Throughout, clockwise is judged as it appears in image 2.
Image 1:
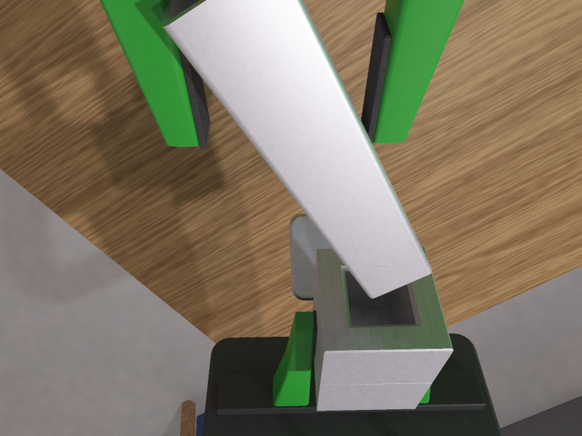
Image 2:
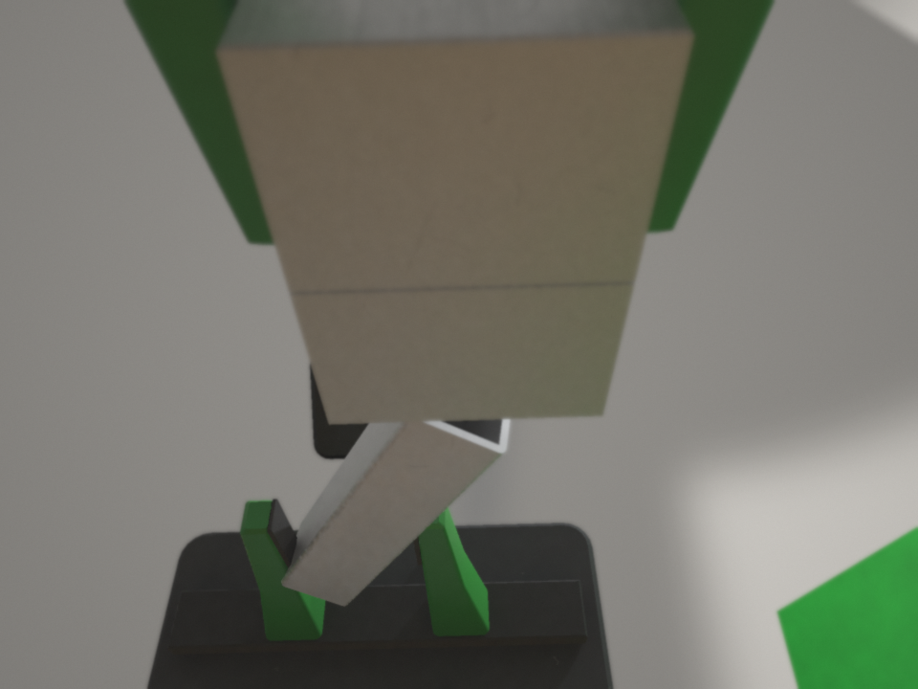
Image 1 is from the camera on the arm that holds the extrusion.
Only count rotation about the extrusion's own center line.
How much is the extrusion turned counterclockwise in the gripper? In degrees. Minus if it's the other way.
-11
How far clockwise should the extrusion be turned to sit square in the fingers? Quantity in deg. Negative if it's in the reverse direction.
-11
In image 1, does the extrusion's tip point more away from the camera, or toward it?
Away
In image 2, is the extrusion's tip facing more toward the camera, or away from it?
Toward
